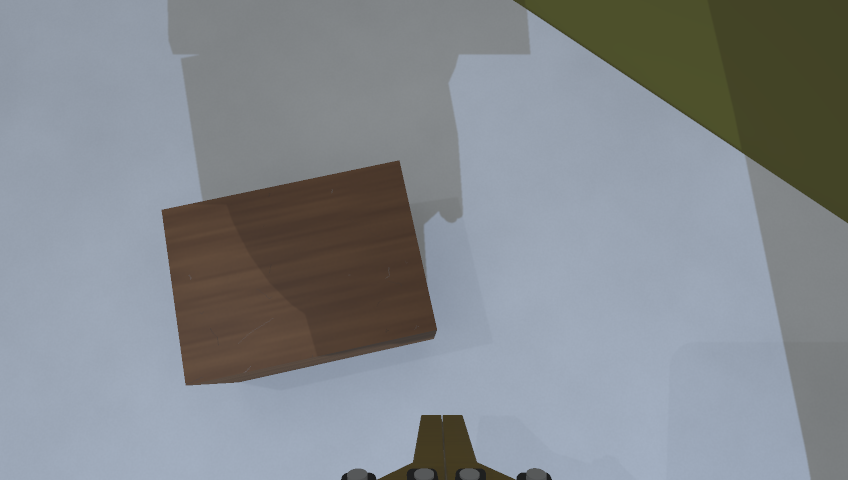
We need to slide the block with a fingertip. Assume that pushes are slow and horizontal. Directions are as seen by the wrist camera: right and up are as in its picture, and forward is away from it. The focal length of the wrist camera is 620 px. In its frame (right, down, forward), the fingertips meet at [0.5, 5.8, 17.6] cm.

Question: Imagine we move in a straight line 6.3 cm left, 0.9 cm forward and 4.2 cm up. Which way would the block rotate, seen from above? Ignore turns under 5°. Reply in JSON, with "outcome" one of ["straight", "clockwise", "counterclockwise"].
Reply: {"outcome": "clockwise"}
